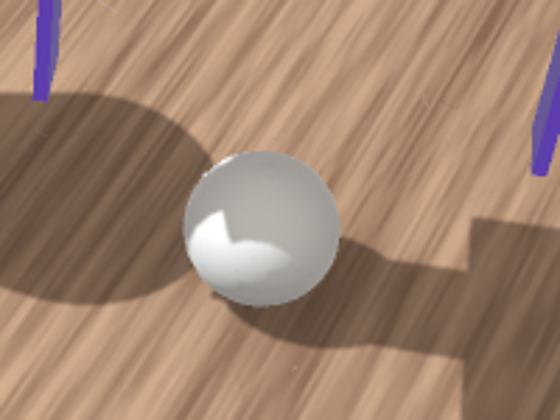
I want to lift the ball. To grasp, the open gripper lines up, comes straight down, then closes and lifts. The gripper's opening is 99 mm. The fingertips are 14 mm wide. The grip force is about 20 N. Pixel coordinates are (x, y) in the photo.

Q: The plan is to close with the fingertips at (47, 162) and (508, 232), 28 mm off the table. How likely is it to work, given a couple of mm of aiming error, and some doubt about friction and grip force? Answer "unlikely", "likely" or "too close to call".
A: unlikely
